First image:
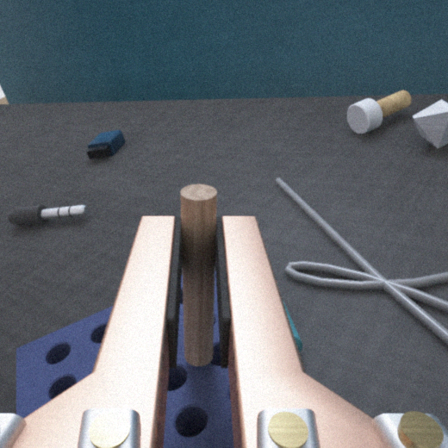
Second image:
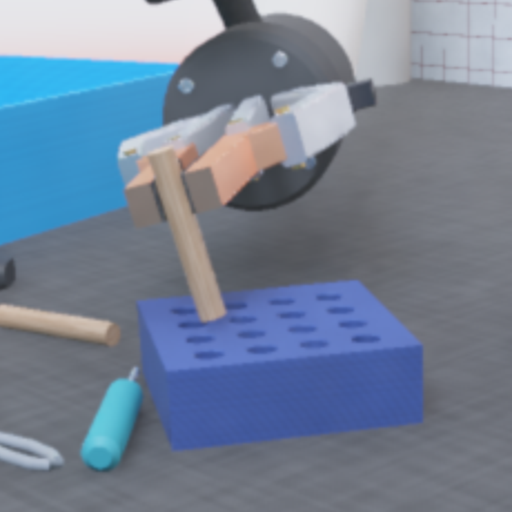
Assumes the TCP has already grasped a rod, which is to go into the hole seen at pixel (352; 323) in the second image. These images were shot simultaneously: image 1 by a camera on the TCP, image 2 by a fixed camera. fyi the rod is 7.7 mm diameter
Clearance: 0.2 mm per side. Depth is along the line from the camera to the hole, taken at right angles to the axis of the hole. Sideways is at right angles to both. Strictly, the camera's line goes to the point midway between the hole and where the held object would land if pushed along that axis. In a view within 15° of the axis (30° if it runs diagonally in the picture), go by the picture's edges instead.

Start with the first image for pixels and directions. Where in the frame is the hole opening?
[61, 386]
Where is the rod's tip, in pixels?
[198, 354]
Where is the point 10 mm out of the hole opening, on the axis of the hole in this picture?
[46, 363]
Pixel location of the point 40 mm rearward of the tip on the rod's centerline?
[198, 226]
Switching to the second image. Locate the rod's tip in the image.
[213, 316]
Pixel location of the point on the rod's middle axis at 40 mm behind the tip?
[169, 180]
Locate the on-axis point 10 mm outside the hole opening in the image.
[351, 288]
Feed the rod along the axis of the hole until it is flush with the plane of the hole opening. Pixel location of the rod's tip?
[213, 323]
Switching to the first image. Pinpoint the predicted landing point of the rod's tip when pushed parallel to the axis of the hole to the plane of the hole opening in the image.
[200, 359]
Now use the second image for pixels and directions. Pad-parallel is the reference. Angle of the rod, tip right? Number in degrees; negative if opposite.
0.0
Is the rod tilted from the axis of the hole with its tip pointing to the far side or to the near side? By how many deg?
Near side, 1.8°
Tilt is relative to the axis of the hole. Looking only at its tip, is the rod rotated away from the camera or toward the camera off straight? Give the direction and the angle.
Toward the camera, 1.8°
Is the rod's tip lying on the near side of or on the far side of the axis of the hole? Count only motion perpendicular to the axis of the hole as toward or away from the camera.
Far side
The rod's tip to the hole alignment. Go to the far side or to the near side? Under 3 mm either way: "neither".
Near side
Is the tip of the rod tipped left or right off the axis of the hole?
Right
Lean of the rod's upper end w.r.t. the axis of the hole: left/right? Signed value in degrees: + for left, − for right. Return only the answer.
13.9
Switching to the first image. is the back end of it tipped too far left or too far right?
right
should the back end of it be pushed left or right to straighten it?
left
